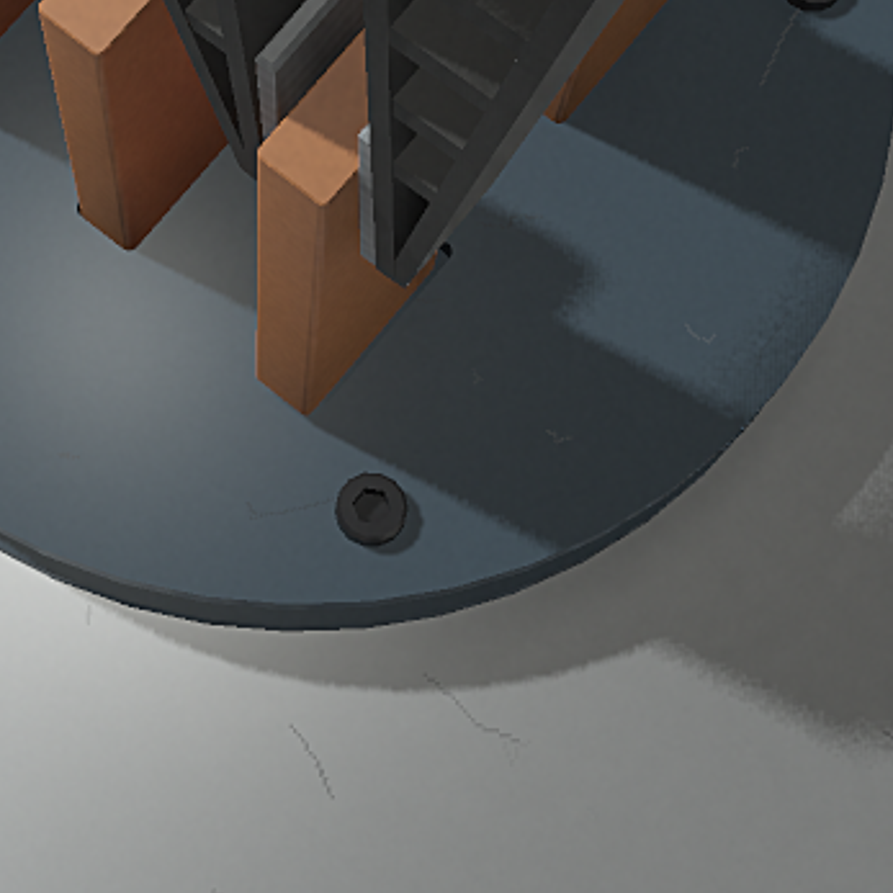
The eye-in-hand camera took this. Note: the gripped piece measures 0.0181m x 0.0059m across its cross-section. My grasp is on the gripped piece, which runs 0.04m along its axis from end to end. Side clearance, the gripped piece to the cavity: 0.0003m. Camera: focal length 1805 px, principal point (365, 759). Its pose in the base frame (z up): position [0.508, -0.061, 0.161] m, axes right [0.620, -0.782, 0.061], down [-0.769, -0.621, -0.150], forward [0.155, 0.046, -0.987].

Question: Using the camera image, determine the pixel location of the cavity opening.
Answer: (362, 305)
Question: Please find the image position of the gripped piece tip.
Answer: (345, 320)
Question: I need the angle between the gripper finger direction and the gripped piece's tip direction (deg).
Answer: 4°
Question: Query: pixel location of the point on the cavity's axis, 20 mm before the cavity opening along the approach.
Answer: (377, 201)
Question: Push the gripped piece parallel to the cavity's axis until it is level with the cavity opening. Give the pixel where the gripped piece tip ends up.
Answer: (345, 326)
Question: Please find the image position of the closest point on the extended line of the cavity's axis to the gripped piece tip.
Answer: (362, 299)
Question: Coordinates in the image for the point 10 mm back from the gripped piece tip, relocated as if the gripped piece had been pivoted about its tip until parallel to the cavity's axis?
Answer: (352, 272)
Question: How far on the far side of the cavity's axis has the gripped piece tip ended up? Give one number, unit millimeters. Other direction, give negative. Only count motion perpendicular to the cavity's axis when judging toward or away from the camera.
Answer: -2
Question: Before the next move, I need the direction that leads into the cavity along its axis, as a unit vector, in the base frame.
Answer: [0.00, 0.00, -1.00]
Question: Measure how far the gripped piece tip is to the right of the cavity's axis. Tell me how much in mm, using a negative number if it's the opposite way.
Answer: -1
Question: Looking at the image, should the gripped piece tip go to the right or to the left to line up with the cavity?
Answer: right
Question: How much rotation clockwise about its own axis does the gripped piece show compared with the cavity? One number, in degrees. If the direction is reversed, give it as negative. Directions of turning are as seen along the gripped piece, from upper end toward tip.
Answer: 0
